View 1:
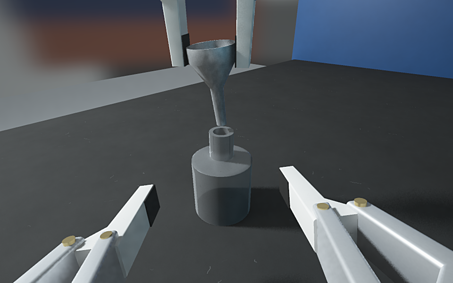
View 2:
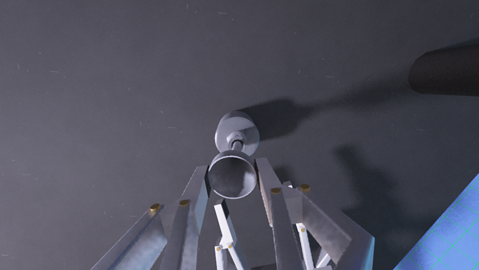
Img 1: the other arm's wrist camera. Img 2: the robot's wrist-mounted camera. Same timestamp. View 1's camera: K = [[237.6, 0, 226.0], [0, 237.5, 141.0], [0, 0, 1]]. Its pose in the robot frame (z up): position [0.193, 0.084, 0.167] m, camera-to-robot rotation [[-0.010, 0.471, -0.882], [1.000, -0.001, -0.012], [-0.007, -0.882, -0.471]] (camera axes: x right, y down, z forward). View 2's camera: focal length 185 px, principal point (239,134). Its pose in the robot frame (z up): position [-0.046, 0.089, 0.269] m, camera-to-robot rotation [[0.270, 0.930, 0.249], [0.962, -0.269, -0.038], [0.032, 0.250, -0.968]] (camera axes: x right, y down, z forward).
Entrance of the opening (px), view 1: (221,131)
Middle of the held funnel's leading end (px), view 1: (221,123)
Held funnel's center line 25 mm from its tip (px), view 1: (217,95)
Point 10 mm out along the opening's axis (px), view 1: (221,120)
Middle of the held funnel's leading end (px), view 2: (237,145)
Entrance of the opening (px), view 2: (237,145)
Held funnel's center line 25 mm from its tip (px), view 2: (235,155)
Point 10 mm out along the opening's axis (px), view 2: (238,148)
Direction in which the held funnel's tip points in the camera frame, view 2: [0.05, -0.33, 0.94]
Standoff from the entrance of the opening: 5.8 mm
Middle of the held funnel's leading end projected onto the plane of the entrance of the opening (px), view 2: (237,143)
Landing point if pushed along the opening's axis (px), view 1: (221,130)
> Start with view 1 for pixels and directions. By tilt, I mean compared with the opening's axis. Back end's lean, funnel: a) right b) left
b
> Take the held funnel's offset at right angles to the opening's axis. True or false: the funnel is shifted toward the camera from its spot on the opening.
False
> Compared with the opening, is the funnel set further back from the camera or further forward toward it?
Further back
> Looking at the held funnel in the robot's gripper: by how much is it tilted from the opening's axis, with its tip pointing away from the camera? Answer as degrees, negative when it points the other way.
3
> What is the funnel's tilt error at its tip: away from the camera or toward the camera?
The tip is off by 3° away from the camera.
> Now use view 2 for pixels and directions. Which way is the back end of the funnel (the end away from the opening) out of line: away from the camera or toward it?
Away from the camera
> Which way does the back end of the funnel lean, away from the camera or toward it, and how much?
Away from the camera, 4 degrees.
